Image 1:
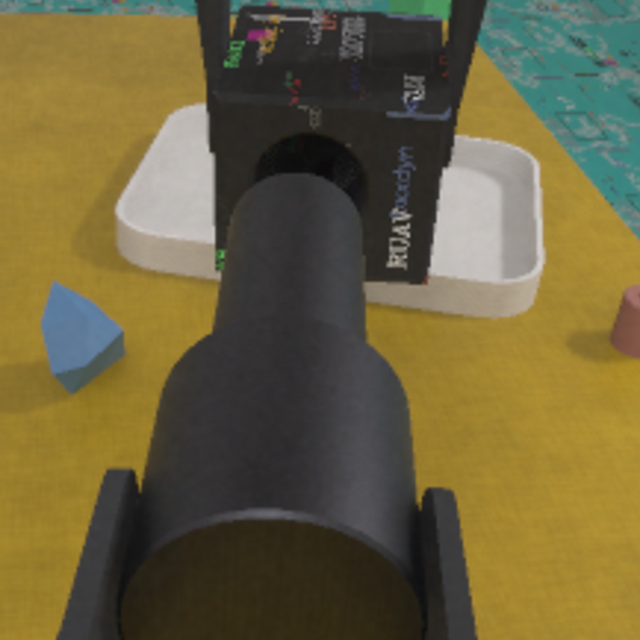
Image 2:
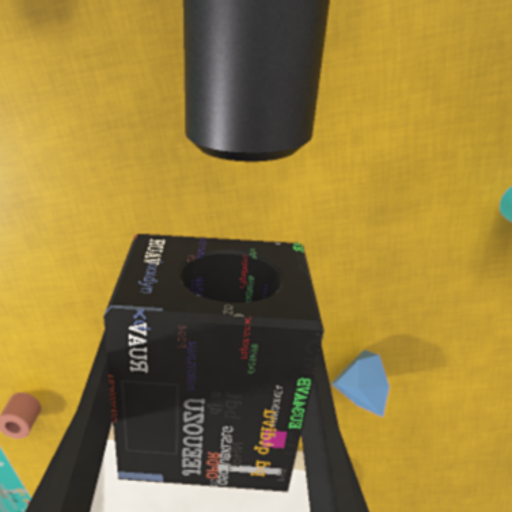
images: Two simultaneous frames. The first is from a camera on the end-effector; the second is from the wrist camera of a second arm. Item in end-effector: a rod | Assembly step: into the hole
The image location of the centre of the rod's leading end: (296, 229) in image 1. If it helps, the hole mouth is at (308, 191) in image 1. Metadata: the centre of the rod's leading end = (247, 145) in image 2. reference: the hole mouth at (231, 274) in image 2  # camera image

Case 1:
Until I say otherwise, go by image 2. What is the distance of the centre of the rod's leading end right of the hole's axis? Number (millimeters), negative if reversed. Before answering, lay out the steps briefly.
Leading end at (247, 145), hole at (231, 274)
Gap along the axis ≈ 27.0 mm
Pushed straight in, it lands at (234, 291)
Its miss has a component of 4.7 px right
Scale that way ≈ 5.16 px/mm
Offset = 4.7 / 5.16 = 0.9 mm
Answer: 0.9
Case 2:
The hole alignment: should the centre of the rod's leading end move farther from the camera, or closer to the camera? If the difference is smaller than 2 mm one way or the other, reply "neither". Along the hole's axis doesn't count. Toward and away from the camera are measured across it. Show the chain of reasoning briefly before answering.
Image 2: leading end at (247, 145), hole at (231, 274)
Image 1: leading end at (296, 229), hole at (308, 191)
Let g be the gap along the axis, d the offset away from image 2's camera, and s the offset to the right in image 2
s ≈ 0.9 mm
In image 2 it looks 20.3 mm out along the axis: 0.87 g + 0.49 d = 20.3
In image 1 it looks 5.7 mm out along the axis: 0.43 g + 0.9 d + 0.03 s = 5.7
Solving: g = 27.1 mm, d = -6.6 mm
Answer: farther
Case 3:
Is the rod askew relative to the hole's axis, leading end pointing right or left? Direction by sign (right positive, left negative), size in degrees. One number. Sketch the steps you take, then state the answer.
Leading end at (247, 145)
10 mm back along its center line: (251, 76)
If it were straight, that would be at (253, 76)
The difference has a component of 2.4 px left
At about 6.85 px/mm, that's 2.4 / 6.85 = 0.4 mm
Its tail end leans asin(0.4 / 10) = 2° that way, so its leading end points right
Answer: 2
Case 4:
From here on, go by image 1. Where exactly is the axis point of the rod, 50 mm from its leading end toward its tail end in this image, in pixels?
(283, 429)
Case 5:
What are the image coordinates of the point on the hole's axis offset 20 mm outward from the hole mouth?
(301, 247)
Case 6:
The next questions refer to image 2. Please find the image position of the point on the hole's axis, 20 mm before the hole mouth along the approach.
(239, 175)
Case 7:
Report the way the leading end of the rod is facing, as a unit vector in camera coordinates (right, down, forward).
[0.00, 0.81, 0.59]
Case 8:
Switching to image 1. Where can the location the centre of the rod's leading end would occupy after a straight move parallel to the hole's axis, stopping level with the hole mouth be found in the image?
(306, 154)
